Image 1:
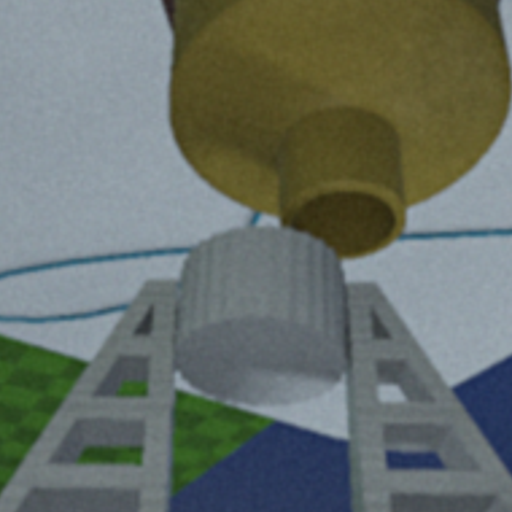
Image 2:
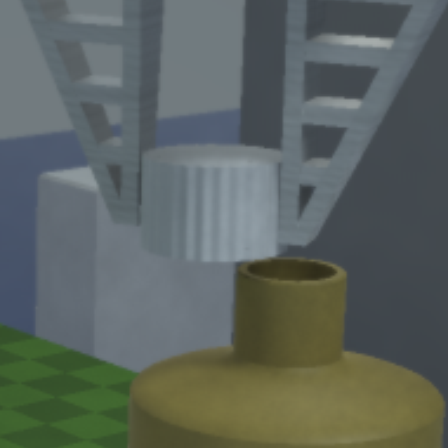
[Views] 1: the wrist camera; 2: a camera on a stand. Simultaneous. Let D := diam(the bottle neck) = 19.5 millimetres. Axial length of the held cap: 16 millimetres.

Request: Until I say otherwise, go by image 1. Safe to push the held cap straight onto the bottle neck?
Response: Not yet. Move the held cap 12.7 mm right and 6.8 mm closer to the camera. Then push it straight on.

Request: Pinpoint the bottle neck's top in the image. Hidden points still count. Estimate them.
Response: (343, 224)

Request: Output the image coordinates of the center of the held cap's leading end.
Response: (262, 277)

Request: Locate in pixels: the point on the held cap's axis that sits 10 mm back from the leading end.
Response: (260, 330)

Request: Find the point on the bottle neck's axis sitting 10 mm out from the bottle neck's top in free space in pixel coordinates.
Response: (346, 278)

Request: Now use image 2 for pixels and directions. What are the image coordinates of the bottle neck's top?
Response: (291, 270)

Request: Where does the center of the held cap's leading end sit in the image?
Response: (214, 246)

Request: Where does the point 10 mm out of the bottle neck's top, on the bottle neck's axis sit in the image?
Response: (294, 215)

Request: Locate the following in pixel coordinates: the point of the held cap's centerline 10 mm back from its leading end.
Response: (215, 190)

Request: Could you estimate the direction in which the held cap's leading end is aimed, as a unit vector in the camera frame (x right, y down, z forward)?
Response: [0.00, 0.97, 0.25]

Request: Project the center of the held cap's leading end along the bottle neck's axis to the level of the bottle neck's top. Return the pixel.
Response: (213, 272)

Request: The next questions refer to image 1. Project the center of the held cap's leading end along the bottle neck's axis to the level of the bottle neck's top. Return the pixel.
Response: (262, 253)

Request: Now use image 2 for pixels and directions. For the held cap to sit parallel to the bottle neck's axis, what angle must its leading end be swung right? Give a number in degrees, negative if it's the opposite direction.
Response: -1

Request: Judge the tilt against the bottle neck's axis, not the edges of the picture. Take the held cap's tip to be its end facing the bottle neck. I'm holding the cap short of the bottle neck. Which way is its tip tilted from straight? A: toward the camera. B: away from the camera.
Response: A

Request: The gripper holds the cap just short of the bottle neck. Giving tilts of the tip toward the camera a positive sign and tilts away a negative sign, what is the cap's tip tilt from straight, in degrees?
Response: +2°
